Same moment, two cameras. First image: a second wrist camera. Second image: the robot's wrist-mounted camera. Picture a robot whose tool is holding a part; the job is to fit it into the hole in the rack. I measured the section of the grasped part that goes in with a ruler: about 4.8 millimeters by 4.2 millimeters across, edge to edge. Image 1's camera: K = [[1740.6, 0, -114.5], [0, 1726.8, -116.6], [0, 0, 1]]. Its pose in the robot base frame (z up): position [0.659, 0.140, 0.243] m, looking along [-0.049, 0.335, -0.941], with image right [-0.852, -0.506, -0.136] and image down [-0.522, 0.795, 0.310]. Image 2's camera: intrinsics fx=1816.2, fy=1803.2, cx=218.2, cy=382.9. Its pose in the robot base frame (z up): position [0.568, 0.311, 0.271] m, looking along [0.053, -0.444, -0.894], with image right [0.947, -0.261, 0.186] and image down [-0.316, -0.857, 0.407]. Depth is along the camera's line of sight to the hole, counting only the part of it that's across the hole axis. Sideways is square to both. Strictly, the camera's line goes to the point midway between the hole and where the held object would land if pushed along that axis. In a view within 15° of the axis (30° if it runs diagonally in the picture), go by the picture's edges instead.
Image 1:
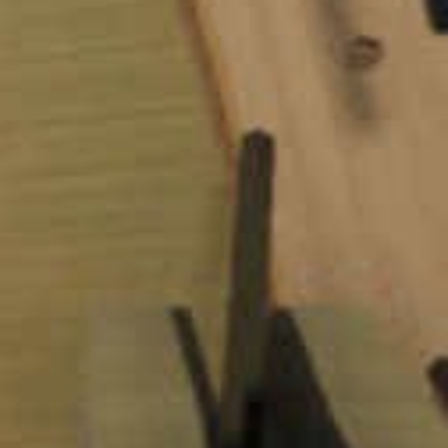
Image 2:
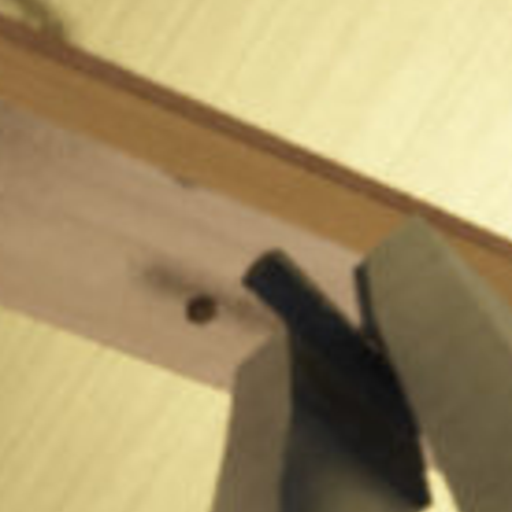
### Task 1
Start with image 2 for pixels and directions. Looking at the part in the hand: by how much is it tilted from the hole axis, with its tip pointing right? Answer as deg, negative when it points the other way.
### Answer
-7
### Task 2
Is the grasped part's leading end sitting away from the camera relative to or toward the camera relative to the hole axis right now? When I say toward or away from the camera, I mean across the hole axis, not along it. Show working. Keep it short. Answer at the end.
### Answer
Image 2: tip at (273, 263), hole at (201, 310)
Image 1: tip at (257, 143), hole at (365, 53)
Let g be the gap along the axis, d the offset away from image 2's camera, and s the offset to the right in image 2
s ≈ 11.7 mm
In image 2 it looks -3.8 mm out along the axis: 0.49 g + 0.87 d - 0.04 s = -3.8
In image 1 it looks 2.6 mm out along the axis: 0.44 g - 0.38 d - 0.82 s = 2.6
Solving: g = 16.4 mm, d = -13.1 mm
=> Toward
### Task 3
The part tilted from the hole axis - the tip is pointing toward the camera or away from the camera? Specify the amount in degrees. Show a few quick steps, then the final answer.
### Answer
Tip at (273, 263)
50 mm back along its center line: (373, 368)
If it were straight, that would be at (343, 463)
The difference has a component of 76.0 px toward the camera
At about 7.45 px/mm, that's 76.0 / 7.45 = 10.2 mm
Its tail end leans asin(10.2 / 50) = 12° that way, so its tip points away from the camera
=> 12 degrees away
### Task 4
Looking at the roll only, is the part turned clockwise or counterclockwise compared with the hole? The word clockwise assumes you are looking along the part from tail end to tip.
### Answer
Clockwise
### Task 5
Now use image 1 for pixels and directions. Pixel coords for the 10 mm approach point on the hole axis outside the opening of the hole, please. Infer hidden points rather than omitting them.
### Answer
(384, 83)
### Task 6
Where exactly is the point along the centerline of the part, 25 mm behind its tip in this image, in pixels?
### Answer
(250, 259)
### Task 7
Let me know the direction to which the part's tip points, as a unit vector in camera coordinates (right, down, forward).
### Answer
[0.22, -0.38, 0.90]
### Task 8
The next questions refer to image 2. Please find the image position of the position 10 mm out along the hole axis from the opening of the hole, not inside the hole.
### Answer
(210, 343)
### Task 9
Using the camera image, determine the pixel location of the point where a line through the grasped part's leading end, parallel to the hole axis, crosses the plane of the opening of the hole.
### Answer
(256, 211)
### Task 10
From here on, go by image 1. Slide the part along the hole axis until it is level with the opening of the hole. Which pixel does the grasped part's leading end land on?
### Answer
(234, 90)
